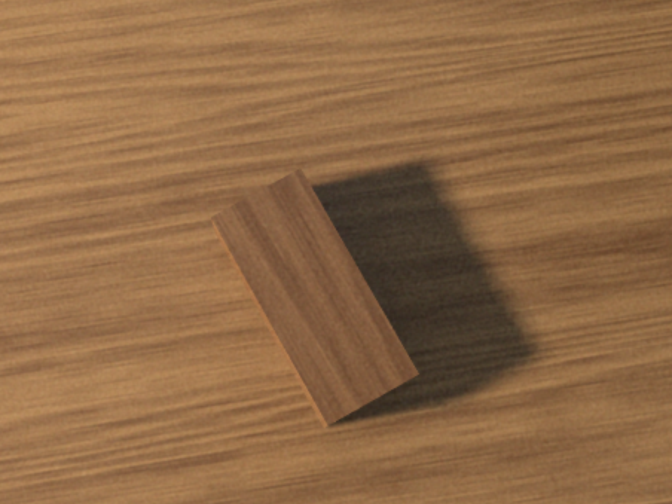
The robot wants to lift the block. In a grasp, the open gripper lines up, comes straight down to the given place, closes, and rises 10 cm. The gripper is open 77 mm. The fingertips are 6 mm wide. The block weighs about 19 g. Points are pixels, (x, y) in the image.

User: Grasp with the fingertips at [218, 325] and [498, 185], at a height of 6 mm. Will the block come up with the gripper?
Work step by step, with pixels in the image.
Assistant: Way in: clear.
The fingers overlap it by 18 mm from their tips.
Width at the pads: 24 mm
Once gripped, the pads press on it about 5° from head-on.
Weight: about 19 g
Center of mass: [312, 301], 6 mm horizontally from the middle of where it's gripped
The pads can hold that.
Answer: Yes.
